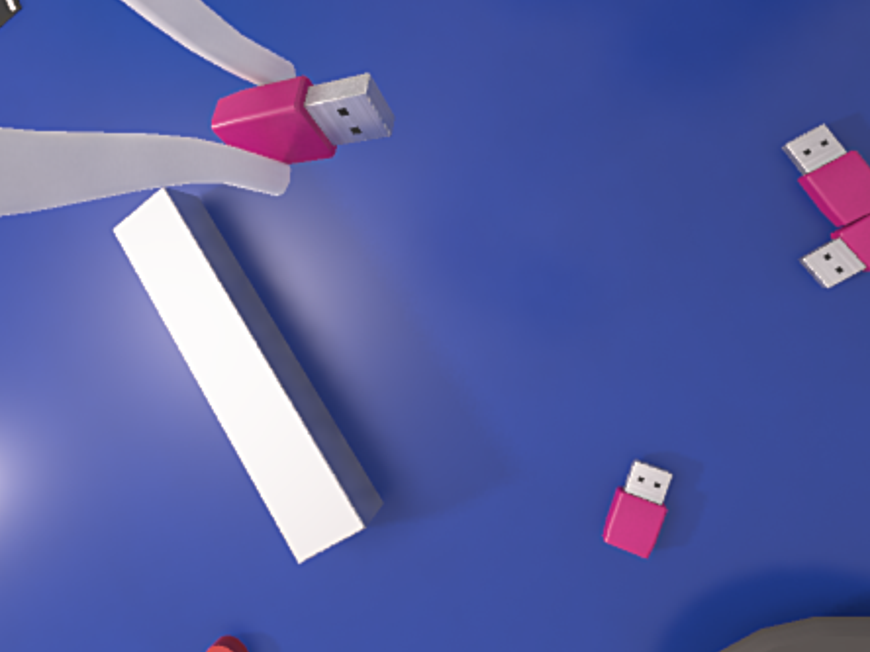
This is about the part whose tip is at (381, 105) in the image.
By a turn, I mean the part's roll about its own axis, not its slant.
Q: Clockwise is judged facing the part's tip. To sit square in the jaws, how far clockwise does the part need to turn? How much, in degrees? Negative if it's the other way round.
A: -25
